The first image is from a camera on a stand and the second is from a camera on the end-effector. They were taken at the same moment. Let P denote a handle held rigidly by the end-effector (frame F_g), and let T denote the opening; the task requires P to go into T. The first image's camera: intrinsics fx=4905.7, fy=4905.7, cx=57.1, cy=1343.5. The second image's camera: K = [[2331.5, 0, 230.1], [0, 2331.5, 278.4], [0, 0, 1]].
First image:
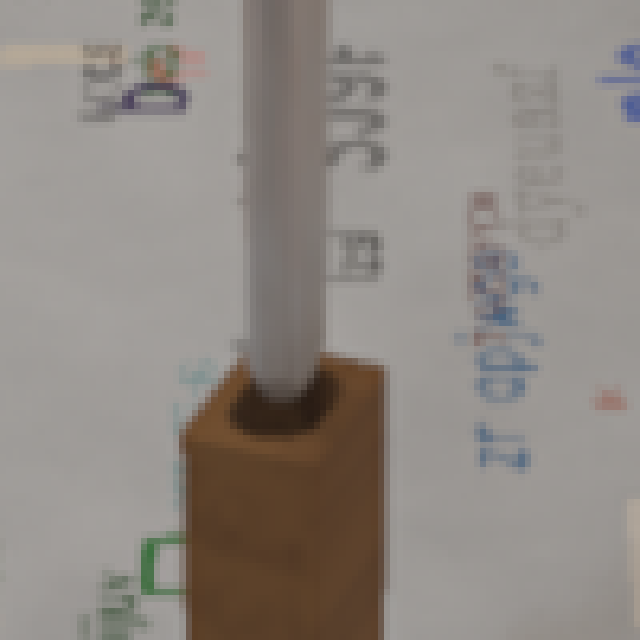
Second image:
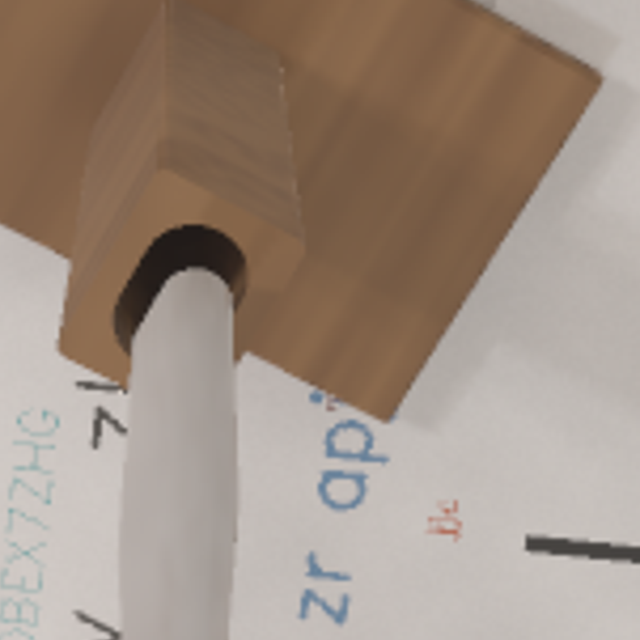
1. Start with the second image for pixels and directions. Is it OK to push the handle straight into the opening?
Yes. It's lined up and straight, so guide it straight in.
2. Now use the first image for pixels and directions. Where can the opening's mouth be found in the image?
(285, 401)
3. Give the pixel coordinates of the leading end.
(287, 383)
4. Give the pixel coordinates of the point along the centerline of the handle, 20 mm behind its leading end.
(286, 209)
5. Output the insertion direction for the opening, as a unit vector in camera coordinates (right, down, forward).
[0.03, 0.73, 0.68]
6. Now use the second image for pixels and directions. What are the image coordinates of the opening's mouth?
(180, 298)
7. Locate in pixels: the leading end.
(182, 310)
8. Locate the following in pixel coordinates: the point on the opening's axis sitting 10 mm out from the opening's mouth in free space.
(179, 338)
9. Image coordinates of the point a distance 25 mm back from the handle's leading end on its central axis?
(180, 419)
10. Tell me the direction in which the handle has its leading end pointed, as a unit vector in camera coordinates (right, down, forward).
[-0.01, -0.34, 0.94]
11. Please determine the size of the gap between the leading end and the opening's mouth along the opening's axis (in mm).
2.2
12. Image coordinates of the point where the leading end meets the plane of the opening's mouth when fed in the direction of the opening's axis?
(182, 301)
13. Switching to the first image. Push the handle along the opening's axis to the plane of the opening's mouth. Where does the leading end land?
(287, 402)
